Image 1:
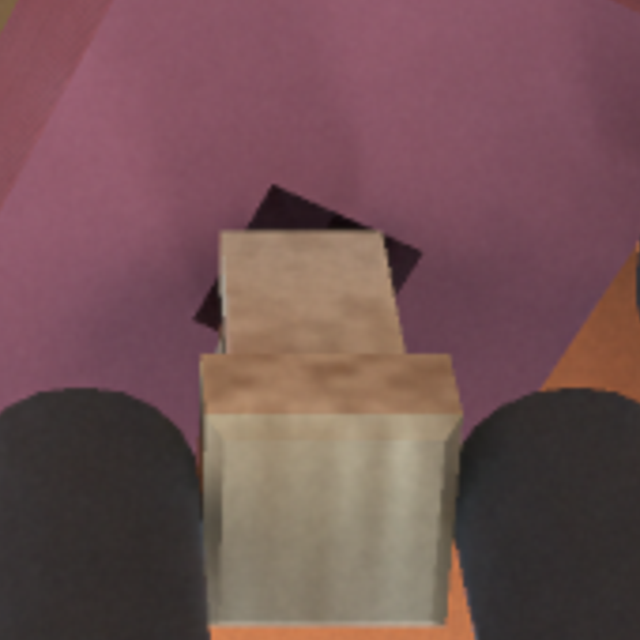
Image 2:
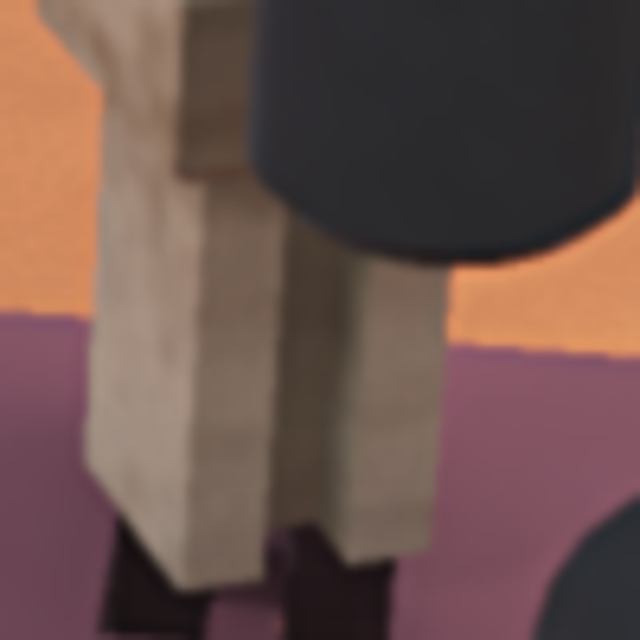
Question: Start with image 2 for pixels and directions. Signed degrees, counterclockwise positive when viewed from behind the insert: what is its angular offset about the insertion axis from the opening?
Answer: +26
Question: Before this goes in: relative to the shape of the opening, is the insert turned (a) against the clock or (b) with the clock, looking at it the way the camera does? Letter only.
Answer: a
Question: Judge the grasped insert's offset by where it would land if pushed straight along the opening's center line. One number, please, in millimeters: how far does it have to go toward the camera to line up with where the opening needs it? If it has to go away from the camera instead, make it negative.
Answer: +0.8 mm
